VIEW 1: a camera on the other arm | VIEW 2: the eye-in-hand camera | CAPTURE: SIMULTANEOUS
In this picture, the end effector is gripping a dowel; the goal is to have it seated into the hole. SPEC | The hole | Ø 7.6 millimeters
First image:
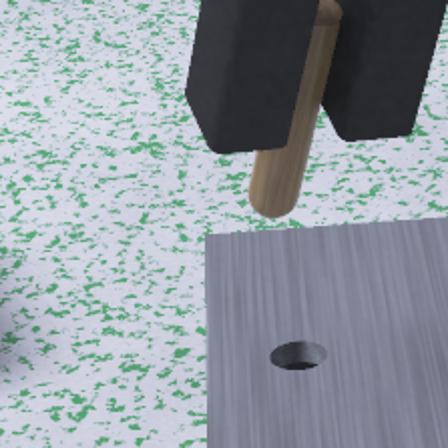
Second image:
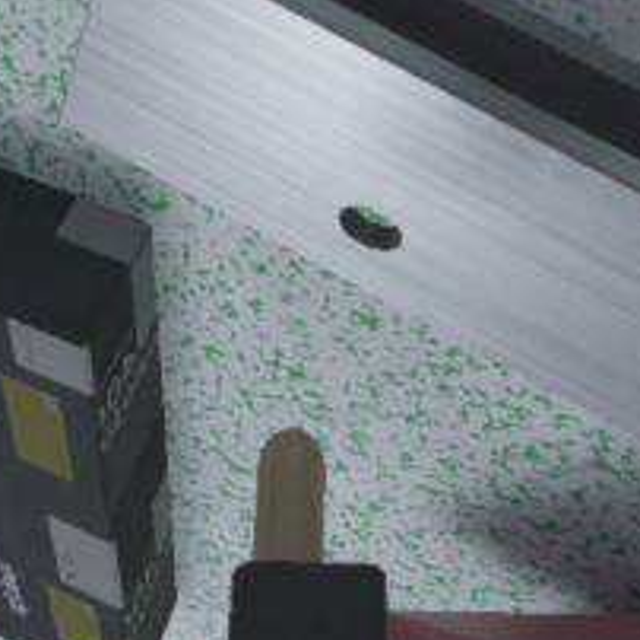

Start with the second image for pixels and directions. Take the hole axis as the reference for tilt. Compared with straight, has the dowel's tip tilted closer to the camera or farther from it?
Farther from the camera.

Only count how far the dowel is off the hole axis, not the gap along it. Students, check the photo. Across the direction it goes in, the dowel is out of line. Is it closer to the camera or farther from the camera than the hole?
Farther

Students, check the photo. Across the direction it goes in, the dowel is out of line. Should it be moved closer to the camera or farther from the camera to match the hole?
Closer

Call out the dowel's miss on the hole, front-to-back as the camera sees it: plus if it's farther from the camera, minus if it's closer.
+2.5 mm

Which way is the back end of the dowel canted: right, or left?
It's canted right.

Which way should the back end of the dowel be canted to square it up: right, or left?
It should be canted left.

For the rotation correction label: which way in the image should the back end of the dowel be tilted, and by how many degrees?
Left, 18°
